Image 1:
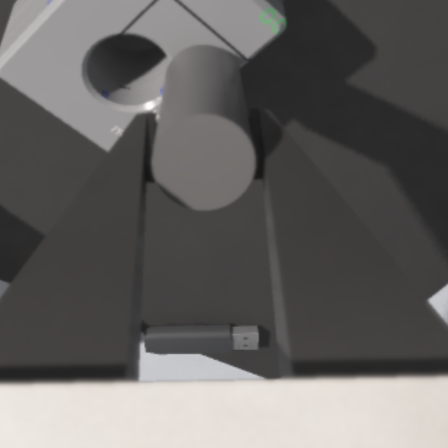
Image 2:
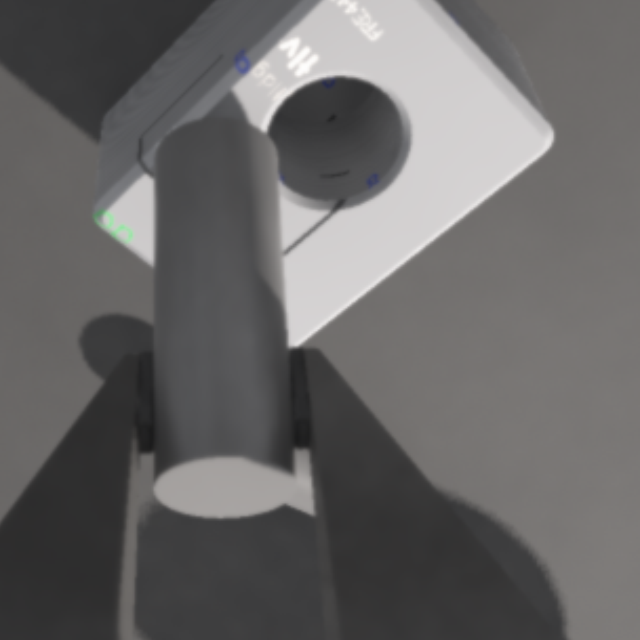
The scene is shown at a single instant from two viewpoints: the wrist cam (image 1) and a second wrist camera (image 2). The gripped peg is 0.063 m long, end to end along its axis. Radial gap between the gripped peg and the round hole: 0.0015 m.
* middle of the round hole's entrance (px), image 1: (128, 73)
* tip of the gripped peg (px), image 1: (202, 82)
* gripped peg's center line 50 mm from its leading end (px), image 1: (203, 142)
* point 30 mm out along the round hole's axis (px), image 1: (121, 140)
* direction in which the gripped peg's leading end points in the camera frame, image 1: [0.03, -0.39, 0.92]
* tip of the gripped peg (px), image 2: (215, 160)
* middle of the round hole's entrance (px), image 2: (334, 144)
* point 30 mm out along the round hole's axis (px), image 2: (352, 240)
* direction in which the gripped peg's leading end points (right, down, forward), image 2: [-0.01, -0.90, 0.44]
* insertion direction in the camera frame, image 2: [0.00, -0.70, 0.72]
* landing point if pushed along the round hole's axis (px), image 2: (215, 147)
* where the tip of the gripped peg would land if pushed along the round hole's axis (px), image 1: (202, 73)
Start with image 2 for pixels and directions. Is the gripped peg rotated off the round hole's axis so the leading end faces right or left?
right
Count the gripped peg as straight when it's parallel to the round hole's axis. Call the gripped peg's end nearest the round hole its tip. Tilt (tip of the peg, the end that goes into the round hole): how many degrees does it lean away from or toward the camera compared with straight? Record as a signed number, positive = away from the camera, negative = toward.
-19°
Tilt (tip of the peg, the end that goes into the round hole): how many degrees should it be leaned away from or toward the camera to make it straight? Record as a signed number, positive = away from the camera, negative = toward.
19°
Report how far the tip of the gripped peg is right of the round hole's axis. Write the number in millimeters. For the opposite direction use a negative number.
-20.7
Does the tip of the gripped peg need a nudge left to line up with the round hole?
no
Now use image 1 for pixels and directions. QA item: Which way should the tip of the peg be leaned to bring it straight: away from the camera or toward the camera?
The tip should be leaned 19° toward the camera.
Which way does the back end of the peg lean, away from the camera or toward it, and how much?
Toward the camera, 19 degrees.
